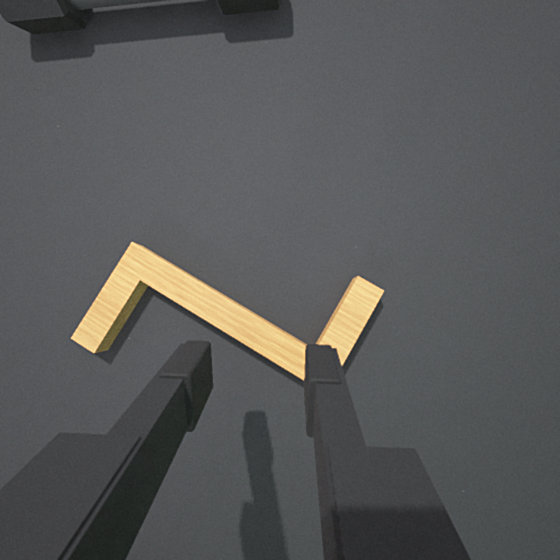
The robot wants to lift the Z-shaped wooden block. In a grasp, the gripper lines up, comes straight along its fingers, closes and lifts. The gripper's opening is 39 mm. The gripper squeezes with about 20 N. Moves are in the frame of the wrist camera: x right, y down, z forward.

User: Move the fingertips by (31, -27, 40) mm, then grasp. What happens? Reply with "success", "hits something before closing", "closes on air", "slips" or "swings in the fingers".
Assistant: closes on air

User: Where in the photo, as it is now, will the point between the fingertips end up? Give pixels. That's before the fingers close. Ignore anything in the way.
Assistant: (318, 297)

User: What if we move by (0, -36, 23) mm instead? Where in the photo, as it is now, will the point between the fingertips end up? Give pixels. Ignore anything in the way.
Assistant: (261, 281)

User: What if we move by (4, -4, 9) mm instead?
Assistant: (268, 351)

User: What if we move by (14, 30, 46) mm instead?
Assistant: (287, 393)

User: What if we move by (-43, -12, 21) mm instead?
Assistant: (174, 330)

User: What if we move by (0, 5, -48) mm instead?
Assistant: (243, 445)

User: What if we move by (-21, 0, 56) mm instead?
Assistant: (231, 339)

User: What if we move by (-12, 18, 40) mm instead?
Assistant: (242, 377)
